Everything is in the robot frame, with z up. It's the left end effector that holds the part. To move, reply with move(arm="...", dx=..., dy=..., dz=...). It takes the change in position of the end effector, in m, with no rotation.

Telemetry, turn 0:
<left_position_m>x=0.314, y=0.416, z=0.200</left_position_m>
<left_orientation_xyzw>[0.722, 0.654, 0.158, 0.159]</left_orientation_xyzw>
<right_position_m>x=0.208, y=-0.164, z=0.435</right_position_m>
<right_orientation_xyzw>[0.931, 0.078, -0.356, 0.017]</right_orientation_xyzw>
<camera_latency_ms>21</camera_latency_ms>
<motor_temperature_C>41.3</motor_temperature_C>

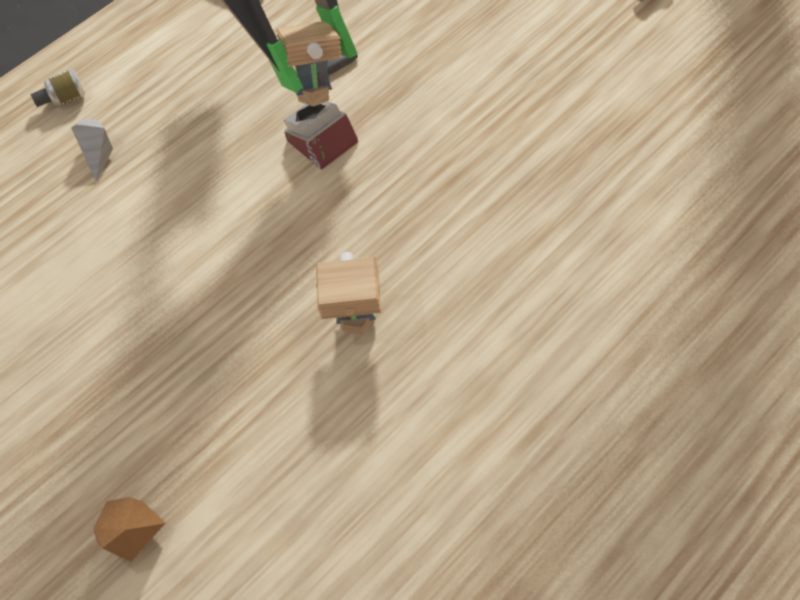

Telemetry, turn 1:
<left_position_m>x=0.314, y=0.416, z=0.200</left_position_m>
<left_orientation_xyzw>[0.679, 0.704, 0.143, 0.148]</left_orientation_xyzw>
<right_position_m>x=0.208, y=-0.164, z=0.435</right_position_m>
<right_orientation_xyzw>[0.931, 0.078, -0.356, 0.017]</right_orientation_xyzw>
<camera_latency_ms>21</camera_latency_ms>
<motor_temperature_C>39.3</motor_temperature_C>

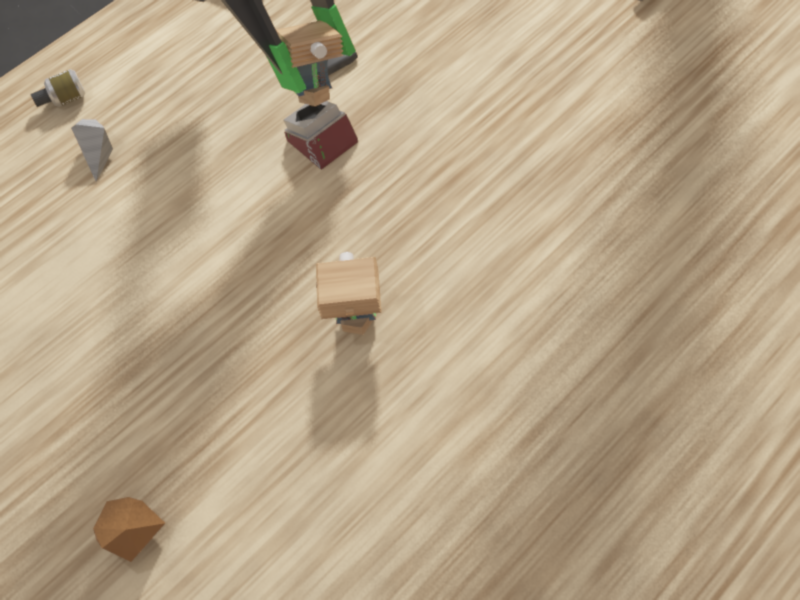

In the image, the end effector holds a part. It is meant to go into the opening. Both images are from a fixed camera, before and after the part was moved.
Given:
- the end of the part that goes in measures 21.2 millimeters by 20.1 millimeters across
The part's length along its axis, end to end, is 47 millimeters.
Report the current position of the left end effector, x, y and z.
x=0.314, y=0.416, z=0.200

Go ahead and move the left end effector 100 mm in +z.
move(arm="left", dx=0.000, dy=0.000, dz=0.100)
